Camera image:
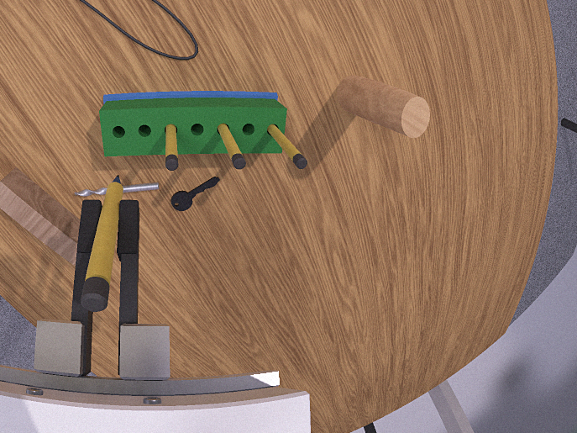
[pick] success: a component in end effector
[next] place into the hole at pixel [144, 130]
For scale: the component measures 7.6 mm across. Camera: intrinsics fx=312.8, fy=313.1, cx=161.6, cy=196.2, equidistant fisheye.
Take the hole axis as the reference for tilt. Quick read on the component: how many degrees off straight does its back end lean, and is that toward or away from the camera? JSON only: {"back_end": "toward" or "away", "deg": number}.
{"back_end": "toward", "deg": 5}

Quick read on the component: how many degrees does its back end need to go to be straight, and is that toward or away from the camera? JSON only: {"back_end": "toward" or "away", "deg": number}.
{"back_end": "away", "deg": 5}

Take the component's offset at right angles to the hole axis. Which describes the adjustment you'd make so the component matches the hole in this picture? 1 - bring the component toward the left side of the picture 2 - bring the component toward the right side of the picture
2

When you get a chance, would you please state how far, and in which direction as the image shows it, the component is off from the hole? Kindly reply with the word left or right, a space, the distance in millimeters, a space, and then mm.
left 9.0 mm

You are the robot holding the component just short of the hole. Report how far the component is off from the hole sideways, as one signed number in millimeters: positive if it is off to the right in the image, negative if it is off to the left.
-9.0 mm

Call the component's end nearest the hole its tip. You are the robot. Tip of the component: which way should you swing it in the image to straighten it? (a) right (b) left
a

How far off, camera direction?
3.5 mm too close to the camera.

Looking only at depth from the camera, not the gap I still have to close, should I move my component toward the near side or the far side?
Toward the far side.

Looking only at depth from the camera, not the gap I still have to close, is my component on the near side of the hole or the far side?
It's on the near side.
